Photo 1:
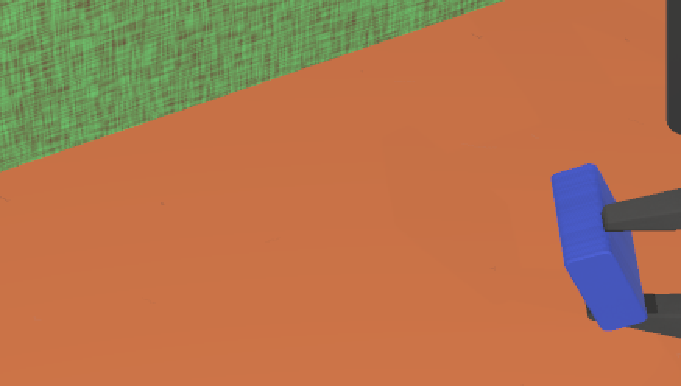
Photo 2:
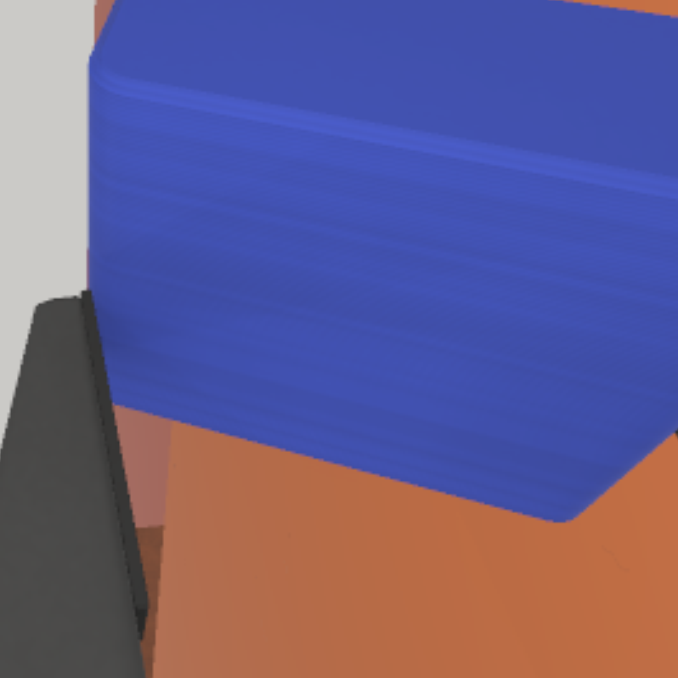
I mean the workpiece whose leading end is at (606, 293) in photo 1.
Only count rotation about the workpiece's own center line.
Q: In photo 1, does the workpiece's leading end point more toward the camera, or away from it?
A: toward

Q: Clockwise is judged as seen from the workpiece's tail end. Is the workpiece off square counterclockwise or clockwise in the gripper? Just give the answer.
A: clockwise

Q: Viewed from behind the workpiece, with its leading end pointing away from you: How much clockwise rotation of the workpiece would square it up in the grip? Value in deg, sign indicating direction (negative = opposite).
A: -25

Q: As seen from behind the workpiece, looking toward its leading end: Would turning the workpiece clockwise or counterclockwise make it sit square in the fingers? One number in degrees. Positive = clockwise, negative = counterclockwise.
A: -25

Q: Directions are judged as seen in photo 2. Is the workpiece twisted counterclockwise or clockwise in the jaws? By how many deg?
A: clockwise, 25°
